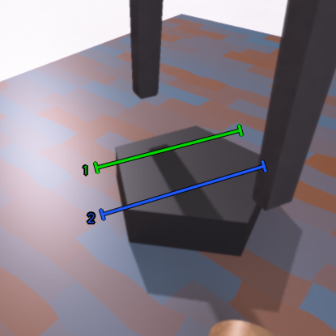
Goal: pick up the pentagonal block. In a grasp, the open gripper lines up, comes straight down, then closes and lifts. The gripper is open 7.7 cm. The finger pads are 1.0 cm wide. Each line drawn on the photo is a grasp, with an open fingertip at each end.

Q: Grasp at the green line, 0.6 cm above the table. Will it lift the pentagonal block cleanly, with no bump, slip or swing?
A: No
